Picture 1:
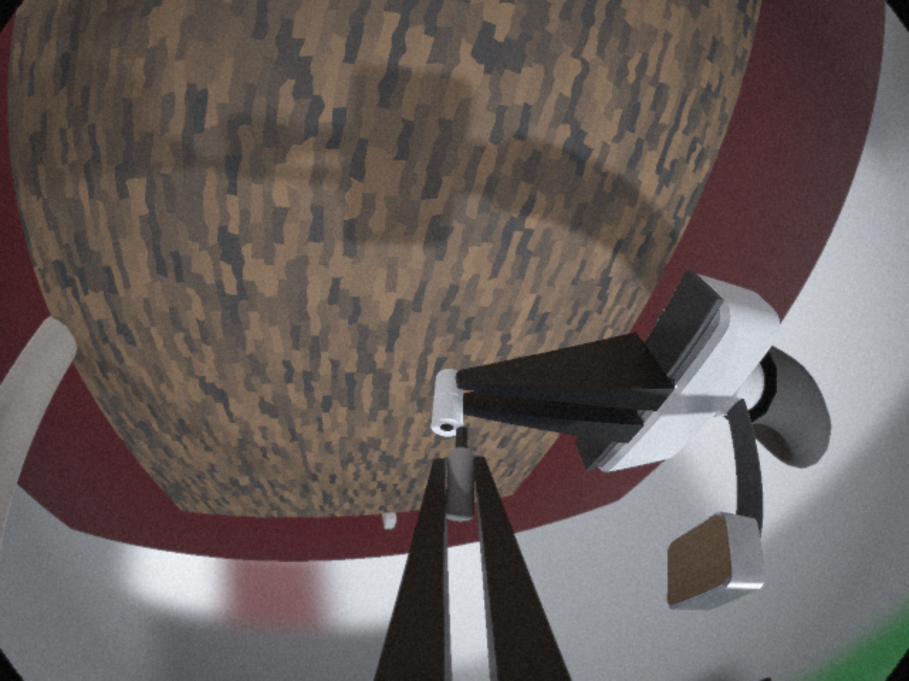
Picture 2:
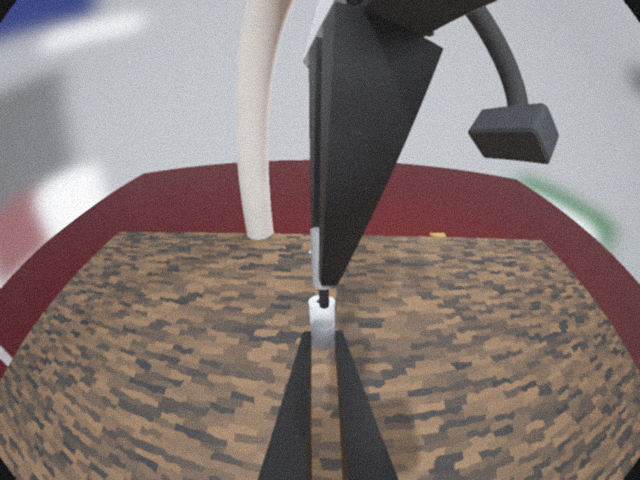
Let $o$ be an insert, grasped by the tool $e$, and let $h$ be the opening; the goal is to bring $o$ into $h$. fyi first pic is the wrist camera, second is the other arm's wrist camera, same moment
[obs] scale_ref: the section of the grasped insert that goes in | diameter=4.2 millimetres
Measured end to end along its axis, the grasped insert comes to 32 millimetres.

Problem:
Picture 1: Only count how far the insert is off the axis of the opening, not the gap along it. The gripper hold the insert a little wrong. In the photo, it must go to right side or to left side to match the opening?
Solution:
Left side

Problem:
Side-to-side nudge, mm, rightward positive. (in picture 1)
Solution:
-5.2 mm
